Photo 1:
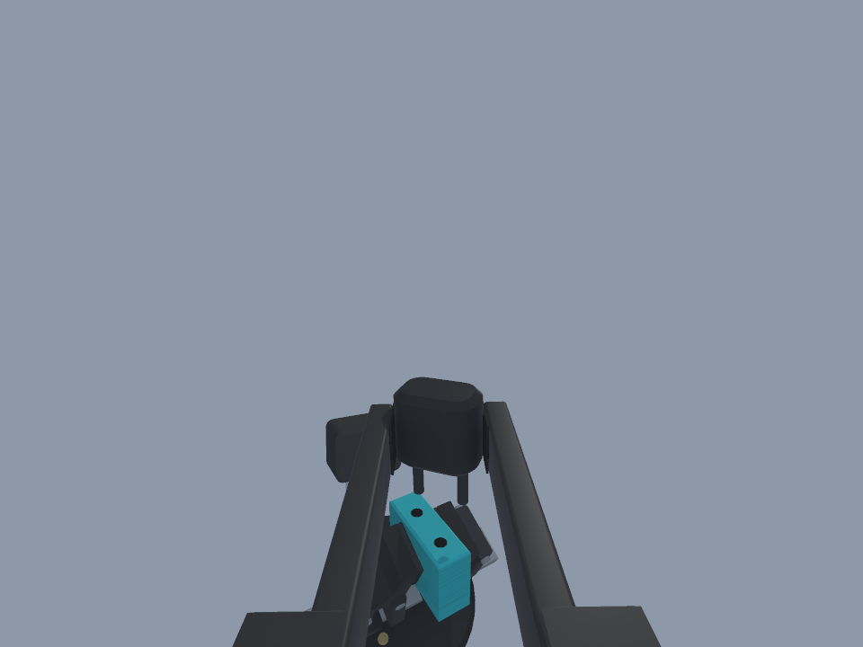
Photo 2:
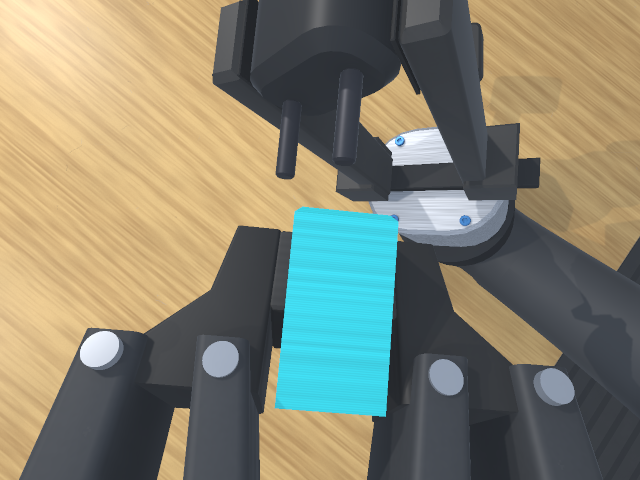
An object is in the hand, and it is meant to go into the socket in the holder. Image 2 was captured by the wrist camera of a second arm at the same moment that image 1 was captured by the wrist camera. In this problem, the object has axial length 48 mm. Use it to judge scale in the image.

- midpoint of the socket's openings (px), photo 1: (428, 527)
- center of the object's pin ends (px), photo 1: (440, 497)
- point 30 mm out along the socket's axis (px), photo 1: (427, 464)
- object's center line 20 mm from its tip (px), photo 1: (439, 454)
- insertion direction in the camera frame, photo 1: [0.01, 0.95, 0.32]
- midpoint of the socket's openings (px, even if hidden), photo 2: (334, 232)
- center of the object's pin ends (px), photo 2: (311, 171)
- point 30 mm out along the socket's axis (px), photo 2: (346, 92)
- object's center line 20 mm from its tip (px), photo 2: (320, 78)
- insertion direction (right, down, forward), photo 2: [-0.09, 0.99, -0.12]
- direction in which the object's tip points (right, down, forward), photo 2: [-0.09, 0.99, -0.09]
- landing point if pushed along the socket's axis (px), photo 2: (305, 229)
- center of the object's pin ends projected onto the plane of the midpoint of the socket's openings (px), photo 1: (440, 521)

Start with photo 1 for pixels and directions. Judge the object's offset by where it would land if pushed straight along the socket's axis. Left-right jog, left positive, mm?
5.0 mm

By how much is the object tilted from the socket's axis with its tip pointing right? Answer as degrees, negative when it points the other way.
1.1

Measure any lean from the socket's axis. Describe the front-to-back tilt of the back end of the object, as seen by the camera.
Leaning away from the camera

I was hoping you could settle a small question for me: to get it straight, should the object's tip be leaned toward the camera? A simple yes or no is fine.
No

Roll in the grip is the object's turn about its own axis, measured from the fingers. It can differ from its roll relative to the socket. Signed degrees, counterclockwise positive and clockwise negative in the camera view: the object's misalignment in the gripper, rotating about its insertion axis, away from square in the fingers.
-21.7°

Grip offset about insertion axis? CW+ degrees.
+21.7°

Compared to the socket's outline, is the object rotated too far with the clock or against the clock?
against

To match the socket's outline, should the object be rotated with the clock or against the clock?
with

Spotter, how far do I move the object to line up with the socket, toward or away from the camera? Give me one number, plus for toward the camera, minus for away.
+3.0 mm

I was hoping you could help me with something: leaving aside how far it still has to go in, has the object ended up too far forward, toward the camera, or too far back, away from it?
back

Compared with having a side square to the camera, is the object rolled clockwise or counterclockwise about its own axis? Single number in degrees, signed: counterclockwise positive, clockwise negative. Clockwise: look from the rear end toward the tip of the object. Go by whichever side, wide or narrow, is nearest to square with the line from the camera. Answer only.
-21.7
